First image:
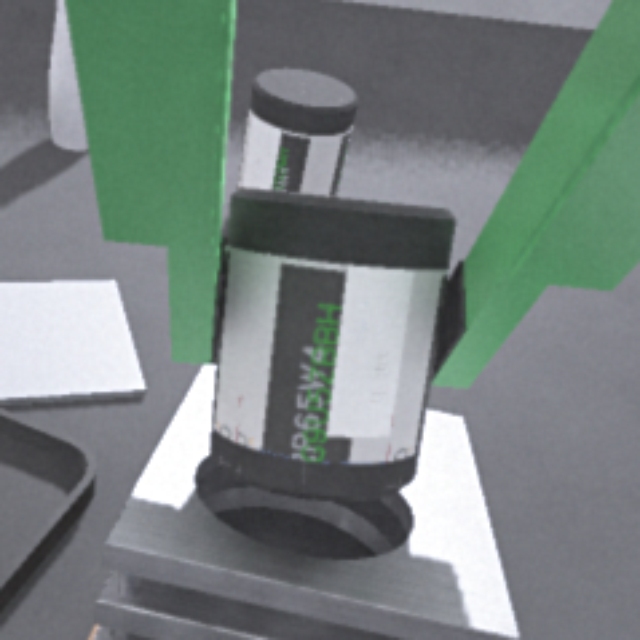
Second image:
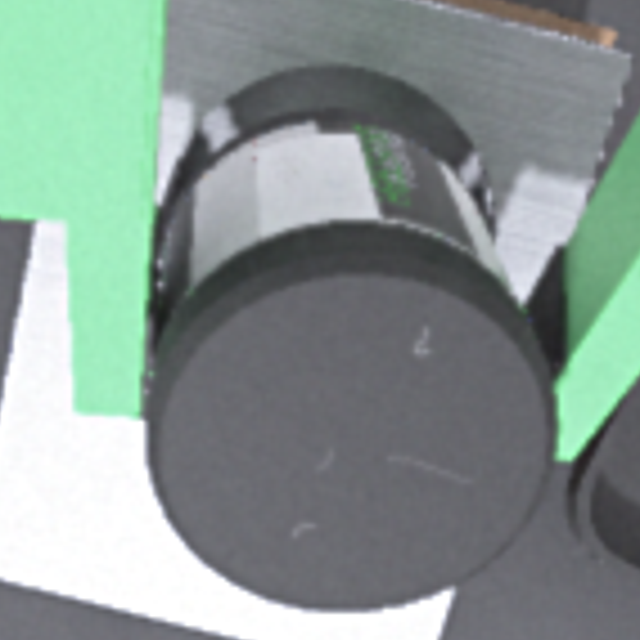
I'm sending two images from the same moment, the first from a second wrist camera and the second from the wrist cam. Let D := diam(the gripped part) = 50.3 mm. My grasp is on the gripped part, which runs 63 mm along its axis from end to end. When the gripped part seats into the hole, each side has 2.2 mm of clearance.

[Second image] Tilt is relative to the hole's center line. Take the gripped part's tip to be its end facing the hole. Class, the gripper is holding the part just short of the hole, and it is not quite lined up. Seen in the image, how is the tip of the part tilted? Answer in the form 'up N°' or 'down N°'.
up 9°
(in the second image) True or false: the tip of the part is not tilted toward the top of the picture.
False
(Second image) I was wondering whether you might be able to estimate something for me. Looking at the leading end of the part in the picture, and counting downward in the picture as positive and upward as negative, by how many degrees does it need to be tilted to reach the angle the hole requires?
+9°
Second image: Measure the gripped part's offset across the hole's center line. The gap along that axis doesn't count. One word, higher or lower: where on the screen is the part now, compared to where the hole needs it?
lower
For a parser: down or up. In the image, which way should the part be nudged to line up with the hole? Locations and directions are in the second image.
up
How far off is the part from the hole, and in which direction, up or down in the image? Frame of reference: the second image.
2.5 mm down
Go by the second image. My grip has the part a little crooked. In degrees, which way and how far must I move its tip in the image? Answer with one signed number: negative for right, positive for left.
-4°
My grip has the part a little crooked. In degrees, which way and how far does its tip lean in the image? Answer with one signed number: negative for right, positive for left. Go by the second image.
4°
